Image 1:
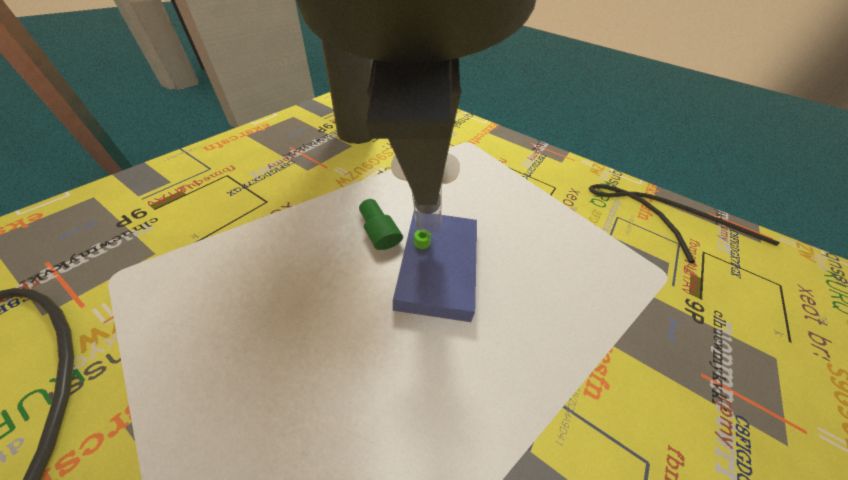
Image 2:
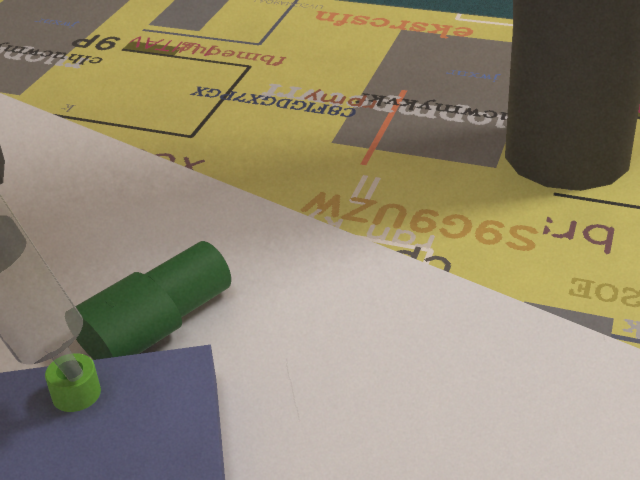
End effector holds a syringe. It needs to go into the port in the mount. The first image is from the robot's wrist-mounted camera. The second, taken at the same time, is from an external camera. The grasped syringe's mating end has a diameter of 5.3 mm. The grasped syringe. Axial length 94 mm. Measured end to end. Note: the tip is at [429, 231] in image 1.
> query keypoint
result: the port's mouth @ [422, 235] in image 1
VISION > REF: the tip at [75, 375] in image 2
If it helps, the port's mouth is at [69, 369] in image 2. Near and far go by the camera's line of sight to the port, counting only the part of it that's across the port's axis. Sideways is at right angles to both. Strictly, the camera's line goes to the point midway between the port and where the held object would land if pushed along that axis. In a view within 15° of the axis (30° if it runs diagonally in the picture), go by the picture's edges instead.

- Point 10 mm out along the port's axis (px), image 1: [423, 226]
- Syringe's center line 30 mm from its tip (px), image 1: [428, 212]
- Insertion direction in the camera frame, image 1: [-0.09, 0.66, 0.75]
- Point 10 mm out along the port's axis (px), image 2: [61, 343]
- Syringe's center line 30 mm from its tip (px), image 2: [17, 292]
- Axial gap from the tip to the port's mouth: 2.3 mm
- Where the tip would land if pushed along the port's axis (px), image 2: [77, 381]
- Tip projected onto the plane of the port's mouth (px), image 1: [429, 233]
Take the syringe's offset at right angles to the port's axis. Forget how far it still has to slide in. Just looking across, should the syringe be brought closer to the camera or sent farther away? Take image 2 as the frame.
farther away
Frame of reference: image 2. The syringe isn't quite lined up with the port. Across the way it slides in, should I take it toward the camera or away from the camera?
away
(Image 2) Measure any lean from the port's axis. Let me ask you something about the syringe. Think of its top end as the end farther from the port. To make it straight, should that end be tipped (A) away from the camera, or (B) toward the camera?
B
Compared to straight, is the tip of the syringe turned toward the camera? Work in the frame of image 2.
Yes
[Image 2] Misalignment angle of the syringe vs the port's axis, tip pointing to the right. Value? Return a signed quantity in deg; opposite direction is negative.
+15.1
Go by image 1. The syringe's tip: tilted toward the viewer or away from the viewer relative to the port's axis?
Away
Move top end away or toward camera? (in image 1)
away
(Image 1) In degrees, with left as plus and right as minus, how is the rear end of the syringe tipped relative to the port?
+4.9°
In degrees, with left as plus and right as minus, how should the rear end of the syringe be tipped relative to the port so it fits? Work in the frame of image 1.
-4.9°
